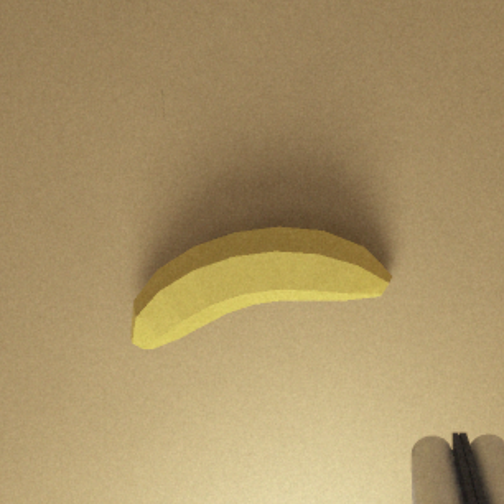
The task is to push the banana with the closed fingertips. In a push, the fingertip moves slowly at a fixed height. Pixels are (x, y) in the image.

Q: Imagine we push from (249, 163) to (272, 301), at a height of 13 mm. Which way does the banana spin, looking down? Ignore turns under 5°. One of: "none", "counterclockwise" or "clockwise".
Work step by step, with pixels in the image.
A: In the image, it goes mostly down.
The center of mass is at (248, 279).
The push's line passes right of the center of mass.
Pushing down, right of the center of mass, turns it clockwise.
Answer: clockwise
